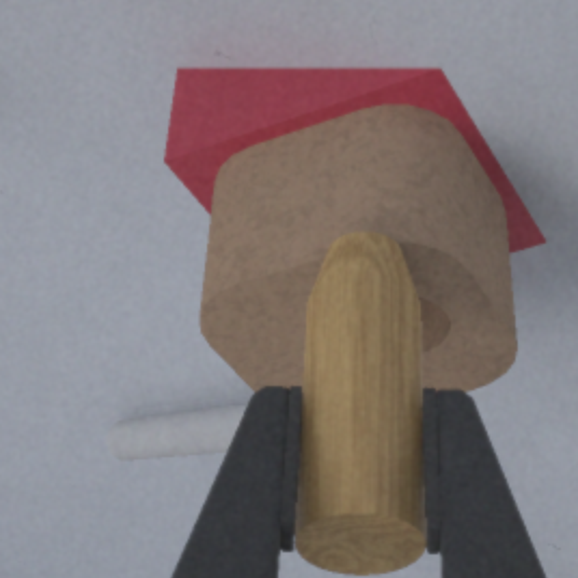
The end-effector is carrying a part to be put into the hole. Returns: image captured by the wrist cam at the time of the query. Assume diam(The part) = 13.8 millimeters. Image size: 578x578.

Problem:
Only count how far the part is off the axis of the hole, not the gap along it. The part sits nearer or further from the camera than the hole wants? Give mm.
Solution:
Nearer, 17.5 mm.
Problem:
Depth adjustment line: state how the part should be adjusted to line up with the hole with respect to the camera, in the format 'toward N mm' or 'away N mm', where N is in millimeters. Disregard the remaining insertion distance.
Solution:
away 17.5 mm
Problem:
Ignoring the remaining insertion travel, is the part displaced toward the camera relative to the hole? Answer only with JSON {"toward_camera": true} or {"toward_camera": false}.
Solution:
{"toward_camera": true}
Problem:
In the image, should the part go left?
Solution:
No
